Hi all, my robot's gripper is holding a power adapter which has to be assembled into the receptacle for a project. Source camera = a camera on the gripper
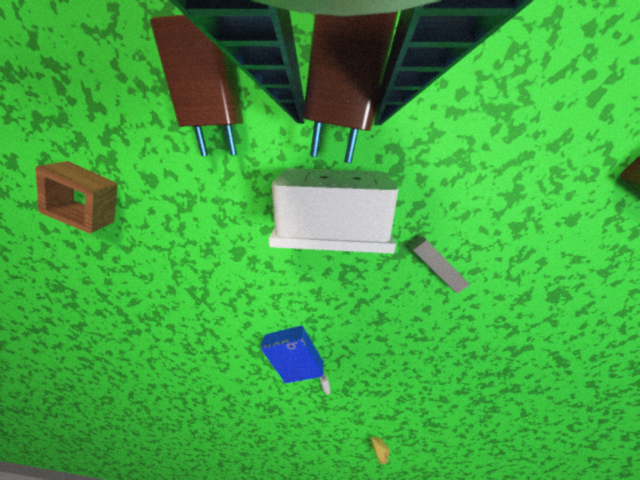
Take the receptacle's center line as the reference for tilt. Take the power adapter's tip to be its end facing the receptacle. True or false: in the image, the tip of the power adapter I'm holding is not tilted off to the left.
False
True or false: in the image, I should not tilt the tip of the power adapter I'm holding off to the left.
True
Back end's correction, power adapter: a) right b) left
b
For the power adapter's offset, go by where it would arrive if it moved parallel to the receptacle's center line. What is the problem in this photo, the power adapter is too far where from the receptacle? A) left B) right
A
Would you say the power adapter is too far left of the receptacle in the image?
Yes
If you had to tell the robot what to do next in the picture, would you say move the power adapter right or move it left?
I'd say move it right.
